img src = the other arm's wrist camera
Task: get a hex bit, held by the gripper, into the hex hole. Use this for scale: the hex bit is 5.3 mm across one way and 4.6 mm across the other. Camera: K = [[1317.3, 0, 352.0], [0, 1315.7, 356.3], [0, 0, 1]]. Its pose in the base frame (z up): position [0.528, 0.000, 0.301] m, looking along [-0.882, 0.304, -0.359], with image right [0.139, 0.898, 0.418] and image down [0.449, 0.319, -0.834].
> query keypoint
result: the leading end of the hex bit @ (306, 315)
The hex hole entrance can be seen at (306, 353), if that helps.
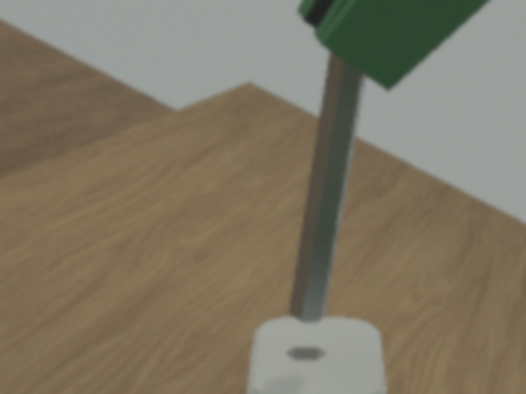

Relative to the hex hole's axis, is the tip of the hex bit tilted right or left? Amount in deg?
7.9° left

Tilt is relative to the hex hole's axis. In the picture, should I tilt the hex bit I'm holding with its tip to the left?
No

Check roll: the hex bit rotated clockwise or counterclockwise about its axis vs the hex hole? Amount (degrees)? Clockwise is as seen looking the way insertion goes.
Hard to tell from this view: somewhere between 6.0° counterclockwise and 39.0° counterclockwise. I'd look again from closer, or from another side.

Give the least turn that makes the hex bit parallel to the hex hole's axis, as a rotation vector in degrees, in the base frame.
[7, -9, -3]

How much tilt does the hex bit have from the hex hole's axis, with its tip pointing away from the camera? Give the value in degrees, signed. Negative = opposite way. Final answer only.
8.9

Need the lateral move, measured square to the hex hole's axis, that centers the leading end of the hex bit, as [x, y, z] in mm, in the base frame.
[0.0, 0.0, 0.0]

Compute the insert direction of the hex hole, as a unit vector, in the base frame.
[0.09, 0.39, -0.92]

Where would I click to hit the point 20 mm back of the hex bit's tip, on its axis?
(328, 184)

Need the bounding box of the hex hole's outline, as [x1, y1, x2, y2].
[285, 346, 326, 360]

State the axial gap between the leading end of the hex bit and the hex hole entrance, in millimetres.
5.7

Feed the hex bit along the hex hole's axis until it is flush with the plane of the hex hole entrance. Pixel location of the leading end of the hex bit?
(306, 353)

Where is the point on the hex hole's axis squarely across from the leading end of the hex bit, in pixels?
(306, 315)
